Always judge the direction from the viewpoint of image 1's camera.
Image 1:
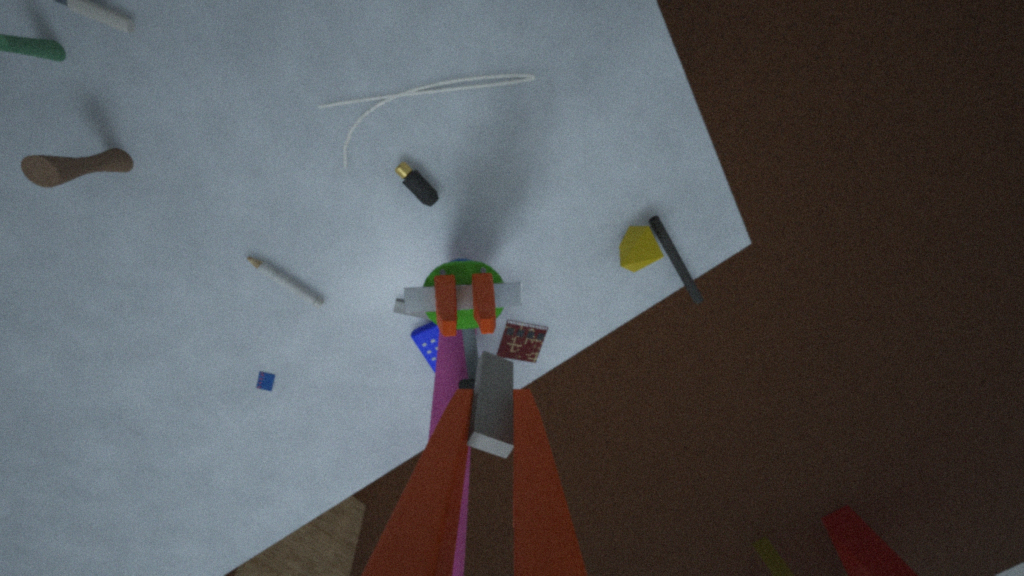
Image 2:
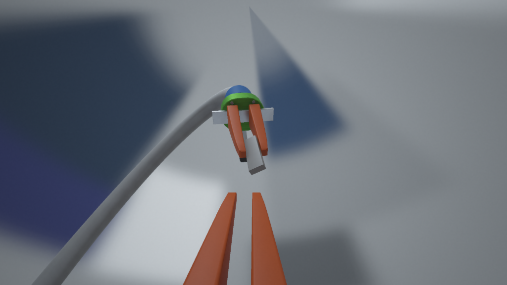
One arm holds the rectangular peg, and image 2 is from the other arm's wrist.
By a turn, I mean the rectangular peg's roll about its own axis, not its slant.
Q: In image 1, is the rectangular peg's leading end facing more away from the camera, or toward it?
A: Away
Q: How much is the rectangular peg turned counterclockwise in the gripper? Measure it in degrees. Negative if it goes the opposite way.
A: -25
